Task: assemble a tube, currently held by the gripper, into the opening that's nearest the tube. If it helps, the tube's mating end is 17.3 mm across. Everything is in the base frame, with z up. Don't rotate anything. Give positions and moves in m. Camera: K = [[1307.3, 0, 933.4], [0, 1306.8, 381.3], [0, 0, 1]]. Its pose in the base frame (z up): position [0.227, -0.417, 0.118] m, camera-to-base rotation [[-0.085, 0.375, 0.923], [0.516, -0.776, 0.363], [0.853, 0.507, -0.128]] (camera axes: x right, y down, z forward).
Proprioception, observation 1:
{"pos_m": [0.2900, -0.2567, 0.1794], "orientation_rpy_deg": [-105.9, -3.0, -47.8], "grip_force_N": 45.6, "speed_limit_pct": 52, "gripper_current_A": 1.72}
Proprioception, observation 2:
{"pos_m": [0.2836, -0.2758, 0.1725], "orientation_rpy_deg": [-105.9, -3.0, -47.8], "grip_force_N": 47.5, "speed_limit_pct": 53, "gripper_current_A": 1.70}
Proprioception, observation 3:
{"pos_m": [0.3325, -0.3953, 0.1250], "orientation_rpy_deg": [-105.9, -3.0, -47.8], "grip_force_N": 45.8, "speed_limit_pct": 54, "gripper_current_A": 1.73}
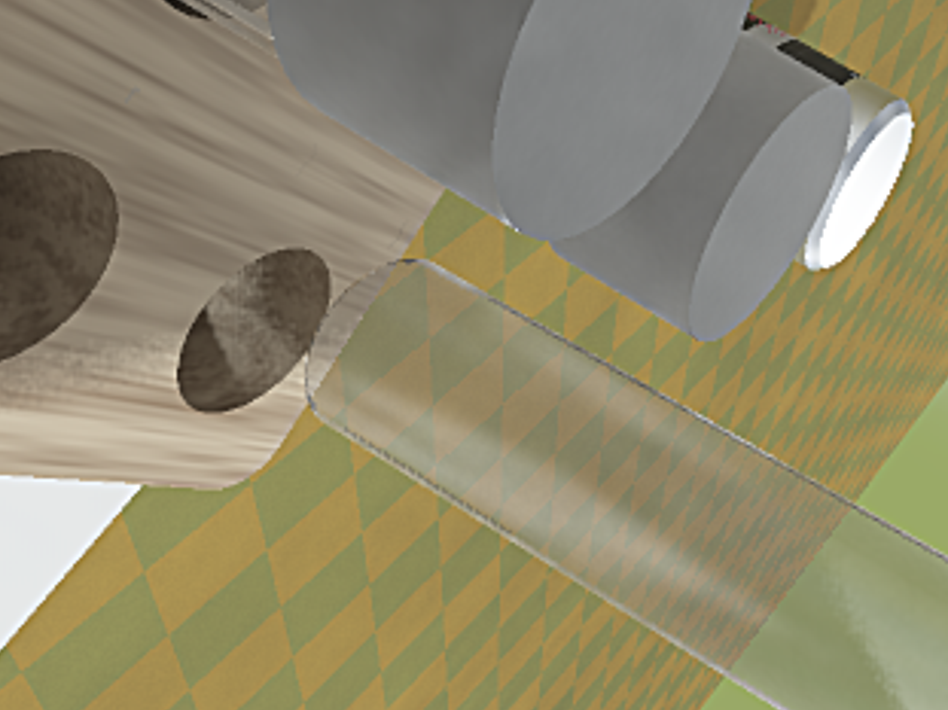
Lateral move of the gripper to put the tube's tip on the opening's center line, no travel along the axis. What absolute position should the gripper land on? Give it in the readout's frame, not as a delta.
[0.3426, -0.3990, 0.1250]
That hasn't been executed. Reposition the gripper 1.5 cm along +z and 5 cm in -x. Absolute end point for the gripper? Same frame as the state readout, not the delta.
[0.2825, -0.3953, 0.1400]
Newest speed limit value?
54%
